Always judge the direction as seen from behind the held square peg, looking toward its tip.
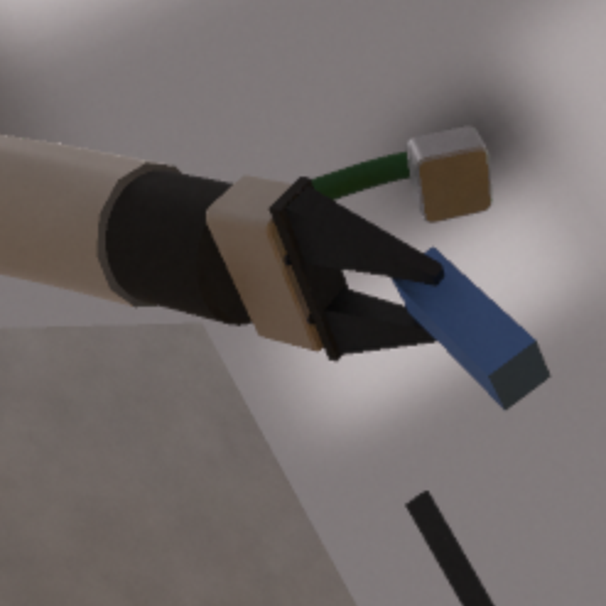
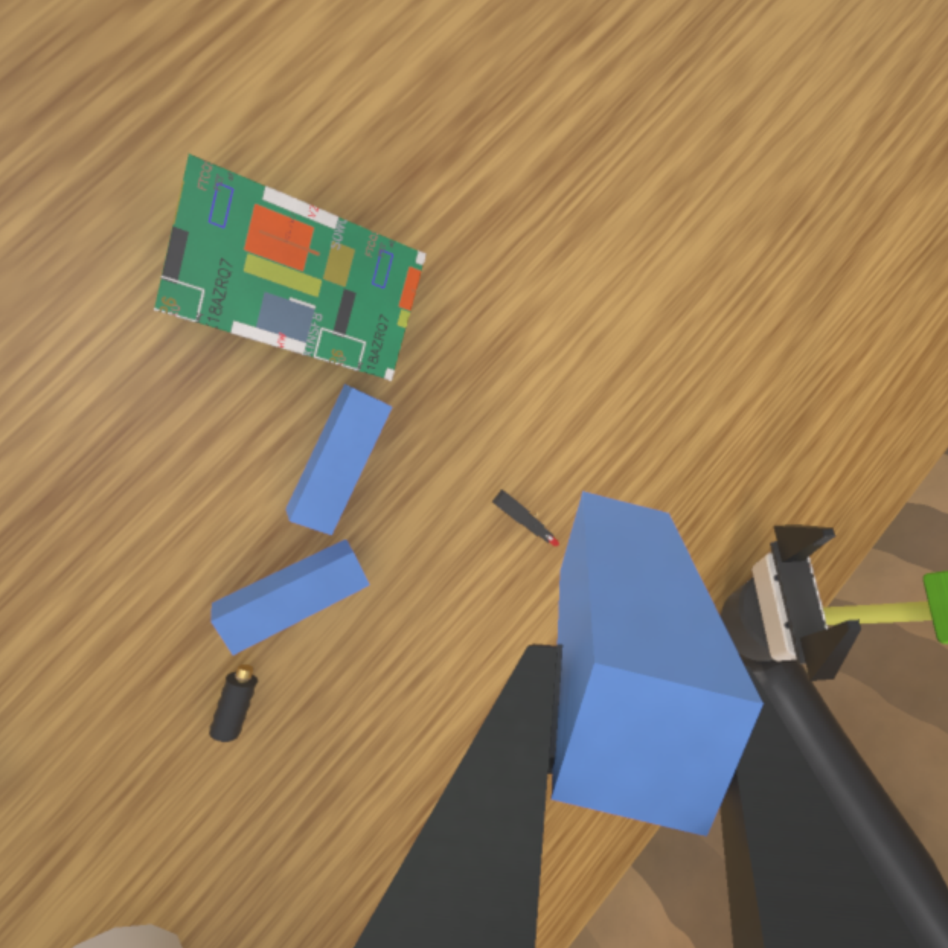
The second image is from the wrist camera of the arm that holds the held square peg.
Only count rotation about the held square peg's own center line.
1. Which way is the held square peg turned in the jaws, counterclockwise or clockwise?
Clockwise

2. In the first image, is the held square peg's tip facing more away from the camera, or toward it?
Toward

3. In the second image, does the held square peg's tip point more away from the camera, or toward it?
Away
